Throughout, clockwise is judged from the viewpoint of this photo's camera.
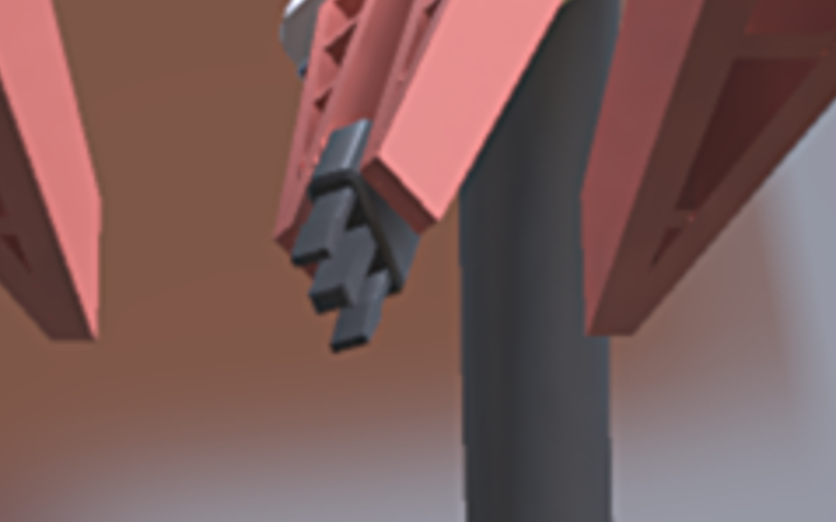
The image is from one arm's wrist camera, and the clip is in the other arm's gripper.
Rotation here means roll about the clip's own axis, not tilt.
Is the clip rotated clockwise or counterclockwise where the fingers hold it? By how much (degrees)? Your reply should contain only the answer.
21° clockwise
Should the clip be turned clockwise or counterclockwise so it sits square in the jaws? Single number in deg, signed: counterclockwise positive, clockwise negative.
+21
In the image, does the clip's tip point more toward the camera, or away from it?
toward
